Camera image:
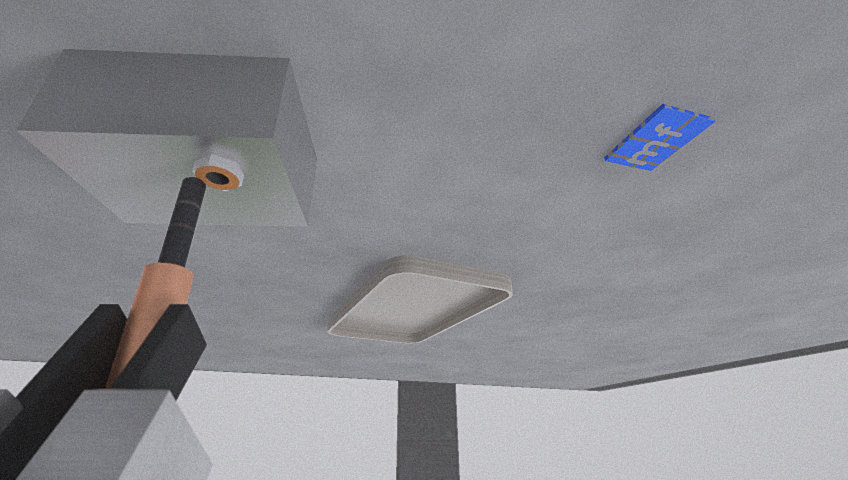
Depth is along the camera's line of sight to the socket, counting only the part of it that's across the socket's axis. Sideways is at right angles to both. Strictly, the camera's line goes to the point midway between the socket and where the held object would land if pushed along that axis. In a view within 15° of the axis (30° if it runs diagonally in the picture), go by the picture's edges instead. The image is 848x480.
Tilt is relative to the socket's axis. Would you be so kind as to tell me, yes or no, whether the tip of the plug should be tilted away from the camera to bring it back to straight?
No
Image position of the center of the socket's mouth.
(217, 178)
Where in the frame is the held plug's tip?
(195, 181)
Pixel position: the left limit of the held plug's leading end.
(186, 179)
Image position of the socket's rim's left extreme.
(205, 174)
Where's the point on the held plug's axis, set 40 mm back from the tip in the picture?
(158, 308)
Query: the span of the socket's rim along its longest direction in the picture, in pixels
24 px
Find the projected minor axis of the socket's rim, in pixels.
11 px
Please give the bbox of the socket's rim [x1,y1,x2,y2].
[205, 171, 229, 184]
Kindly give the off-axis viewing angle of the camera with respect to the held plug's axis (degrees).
55.6°
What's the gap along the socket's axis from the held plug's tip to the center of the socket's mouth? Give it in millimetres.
2 mm
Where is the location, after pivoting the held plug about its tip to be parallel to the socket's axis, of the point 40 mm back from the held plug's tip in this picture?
(156, 311)
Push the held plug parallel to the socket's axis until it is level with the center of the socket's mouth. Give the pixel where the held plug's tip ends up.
(197, 175)
